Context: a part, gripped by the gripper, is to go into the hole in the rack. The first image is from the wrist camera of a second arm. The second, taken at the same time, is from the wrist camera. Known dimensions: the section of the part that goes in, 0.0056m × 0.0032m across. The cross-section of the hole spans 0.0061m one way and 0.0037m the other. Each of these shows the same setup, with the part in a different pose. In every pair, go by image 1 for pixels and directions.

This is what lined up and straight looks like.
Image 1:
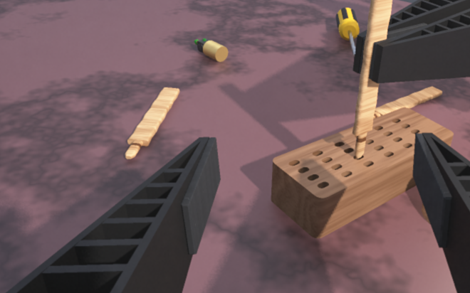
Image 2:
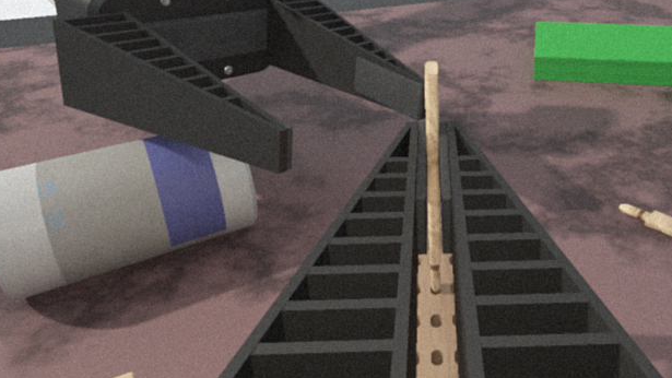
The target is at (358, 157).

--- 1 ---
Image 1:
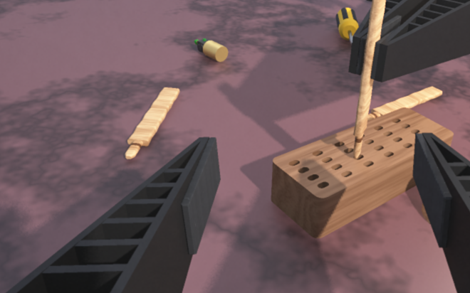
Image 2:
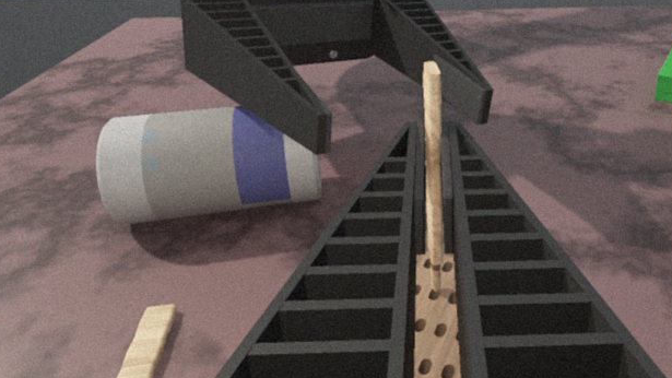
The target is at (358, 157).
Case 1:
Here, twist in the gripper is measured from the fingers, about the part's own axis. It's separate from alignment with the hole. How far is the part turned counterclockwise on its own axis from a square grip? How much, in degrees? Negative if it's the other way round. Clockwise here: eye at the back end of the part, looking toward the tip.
9
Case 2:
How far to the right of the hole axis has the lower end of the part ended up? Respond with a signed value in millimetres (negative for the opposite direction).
-1
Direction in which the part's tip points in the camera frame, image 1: [-0.09, 0.86, 0.50]

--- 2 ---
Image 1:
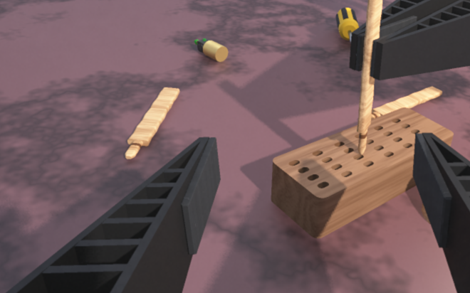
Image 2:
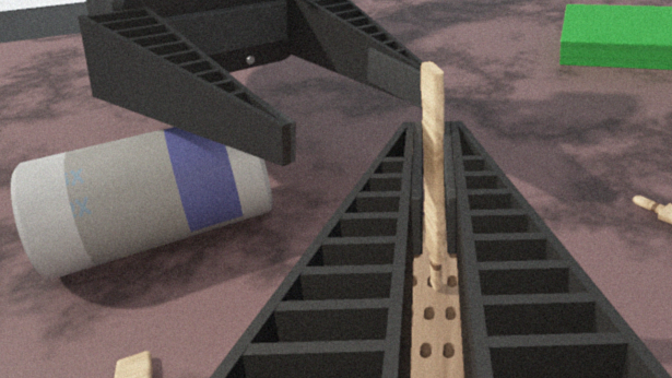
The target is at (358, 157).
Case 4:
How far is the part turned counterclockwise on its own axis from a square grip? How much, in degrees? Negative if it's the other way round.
20
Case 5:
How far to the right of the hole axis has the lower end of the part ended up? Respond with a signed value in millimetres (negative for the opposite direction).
1
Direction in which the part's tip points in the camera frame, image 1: [-0.04, 0.86, 0.50]

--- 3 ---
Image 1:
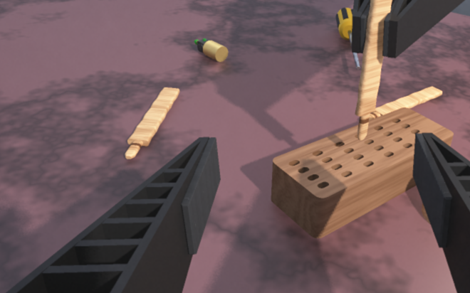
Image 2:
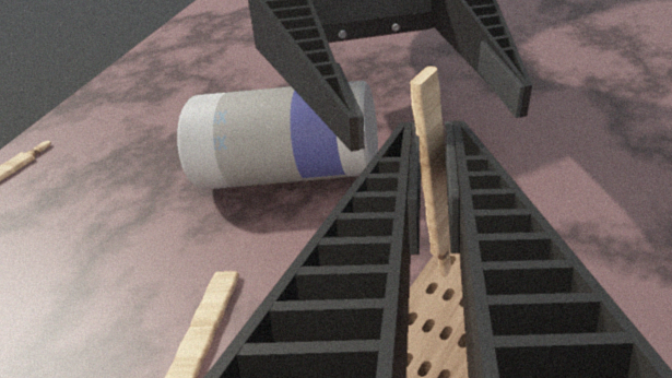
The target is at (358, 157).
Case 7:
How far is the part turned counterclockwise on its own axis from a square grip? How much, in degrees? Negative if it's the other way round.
-30
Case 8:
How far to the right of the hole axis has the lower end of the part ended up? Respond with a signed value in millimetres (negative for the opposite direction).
0
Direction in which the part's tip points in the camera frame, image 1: [-0.09, 0.87, 0.49]
